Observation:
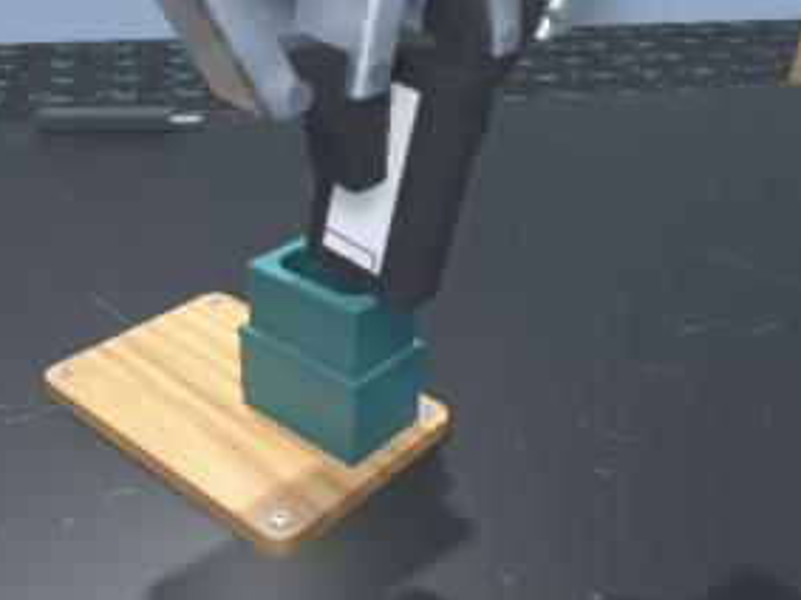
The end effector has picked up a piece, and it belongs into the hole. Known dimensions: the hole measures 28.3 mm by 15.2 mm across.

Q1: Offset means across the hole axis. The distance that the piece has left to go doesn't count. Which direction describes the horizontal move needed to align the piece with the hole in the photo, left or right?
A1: Left
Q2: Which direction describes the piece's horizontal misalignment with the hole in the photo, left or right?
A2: Right
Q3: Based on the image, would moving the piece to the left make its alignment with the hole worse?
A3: No
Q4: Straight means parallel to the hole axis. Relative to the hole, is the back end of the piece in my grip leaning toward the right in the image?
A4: Yes
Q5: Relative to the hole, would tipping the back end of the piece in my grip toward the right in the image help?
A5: No
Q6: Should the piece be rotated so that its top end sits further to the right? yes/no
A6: no
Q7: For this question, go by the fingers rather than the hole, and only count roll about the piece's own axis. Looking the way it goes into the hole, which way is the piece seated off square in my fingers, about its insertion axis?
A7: Counterclockwise
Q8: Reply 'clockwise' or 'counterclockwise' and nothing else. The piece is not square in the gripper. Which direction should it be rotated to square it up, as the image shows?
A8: clockwise
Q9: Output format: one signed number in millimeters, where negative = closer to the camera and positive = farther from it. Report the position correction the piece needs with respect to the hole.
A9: 39
